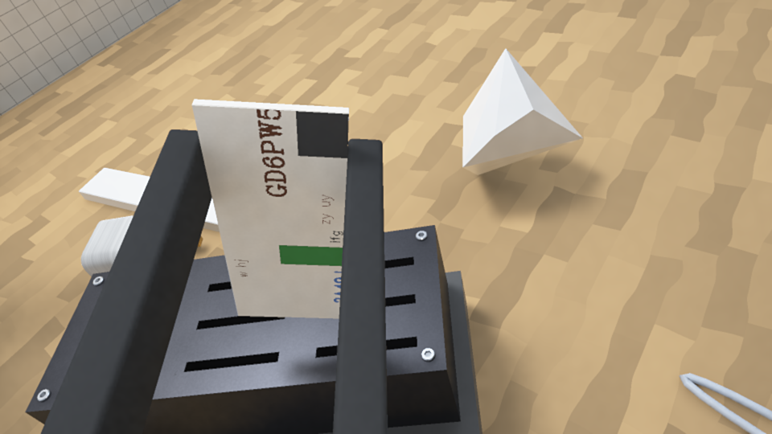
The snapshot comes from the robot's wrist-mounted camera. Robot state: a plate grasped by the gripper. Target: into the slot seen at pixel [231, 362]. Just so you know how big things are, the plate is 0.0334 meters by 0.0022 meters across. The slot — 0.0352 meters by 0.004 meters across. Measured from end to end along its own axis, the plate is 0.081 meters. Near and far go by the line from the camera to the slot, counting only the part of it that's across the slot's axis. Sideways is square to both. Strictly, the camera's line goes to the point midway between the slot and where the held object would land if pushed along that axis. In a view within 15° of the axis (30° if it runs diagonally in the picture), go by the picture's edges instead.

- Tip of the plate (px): (290,314)
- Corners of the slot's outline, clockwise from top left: (186,362), (279,351), (277,362), (183,372)
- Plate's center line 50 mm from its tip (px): (280,206)
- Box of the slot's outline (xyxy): [183, 351, 279, 372]
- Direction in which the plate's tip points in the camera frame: [-0.08, 0.69, 0.72]
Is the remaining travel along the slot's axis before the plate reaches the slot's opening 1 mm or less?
No
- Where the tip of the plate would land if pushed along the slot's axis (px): (308,344)
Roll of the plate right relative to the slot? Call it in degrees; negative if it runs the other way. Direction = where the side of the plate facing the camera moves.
+1
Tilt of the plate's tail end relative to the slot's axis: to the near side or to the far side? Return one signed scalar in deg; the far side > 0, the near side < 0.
-11
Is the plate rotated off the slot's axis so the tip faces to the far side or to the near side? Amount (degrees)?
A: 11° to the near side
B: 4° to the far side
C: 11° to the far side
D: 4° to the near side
C
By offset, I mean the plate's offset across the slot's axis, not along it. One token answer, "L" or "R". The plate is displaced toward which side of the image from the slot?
R
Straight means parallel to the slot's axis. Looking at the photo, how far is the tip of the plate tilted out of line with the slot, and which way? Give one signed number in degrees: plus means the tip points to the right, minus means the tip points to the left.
-12°
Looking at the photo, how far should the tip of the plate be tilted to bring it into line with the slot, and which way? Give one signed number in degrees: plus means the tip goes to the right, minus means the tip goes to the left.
12°
